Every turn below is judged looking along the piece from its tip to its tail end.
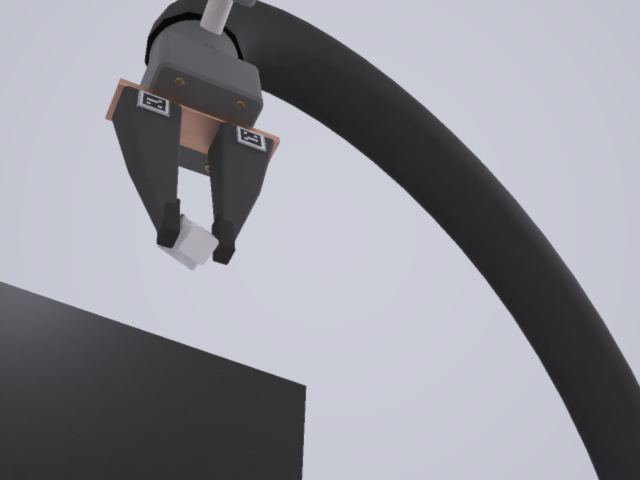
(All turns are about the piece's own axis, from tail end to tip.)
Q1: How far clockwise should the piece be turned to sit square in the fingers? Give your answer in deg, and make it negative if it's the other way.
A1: -18
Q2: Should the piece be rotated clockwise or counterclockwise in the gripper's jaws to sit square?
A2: Counterclockwise
